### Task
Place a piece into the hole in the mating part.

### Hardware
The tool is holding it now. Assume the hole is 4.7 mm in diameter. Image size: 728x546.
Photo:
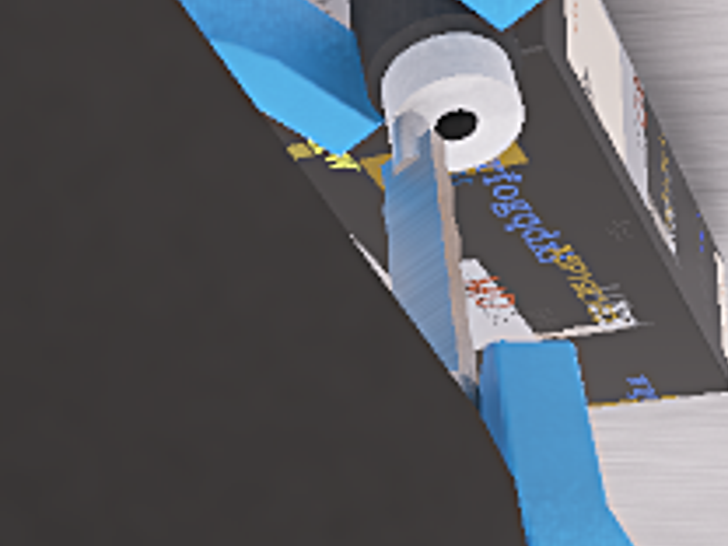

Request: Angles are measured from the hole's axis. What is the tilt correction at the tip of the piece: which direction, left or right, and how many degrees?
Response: Left, 3°
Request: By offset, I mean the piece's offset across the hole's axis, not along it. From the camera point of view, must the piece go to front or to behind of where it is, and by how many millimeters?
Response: To behind, 3.3 mm
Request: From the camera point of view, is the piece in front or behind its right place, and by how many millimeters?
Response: In front, 3.3 mm
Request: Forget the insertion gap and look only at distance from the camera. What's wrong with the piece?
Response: Too close to the camera.
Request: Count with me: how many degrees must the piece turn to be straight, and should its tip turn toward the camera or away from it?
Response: 10 degrees, toward the camera.
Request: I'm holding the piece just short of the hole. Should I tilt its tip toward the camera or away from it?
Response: Toward the camera.
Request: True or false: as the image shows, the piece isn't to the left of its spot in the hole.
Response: False
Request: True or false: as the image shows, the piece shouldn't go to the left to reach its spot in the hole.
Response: True
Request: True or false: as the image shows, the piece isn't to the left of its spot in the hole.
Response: False
